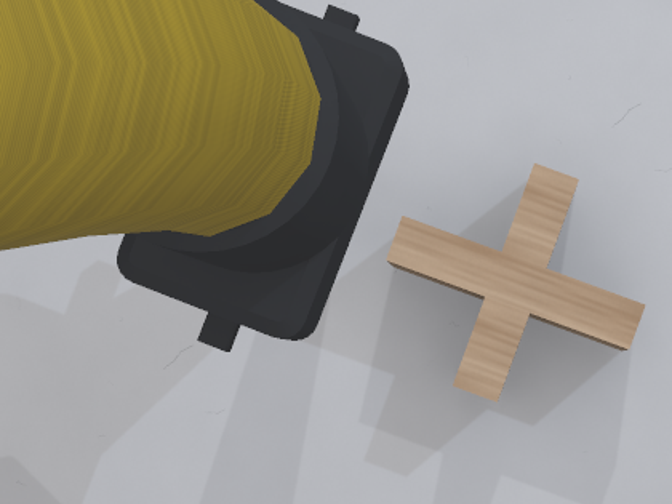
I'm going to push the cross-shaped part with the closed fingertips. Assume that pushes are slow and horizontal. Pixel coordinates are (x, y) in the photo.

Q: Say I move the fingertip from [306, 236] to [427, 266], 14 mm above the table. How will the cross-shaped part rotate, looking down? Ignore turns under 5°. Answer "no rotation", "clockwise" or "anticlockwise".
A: no rotation
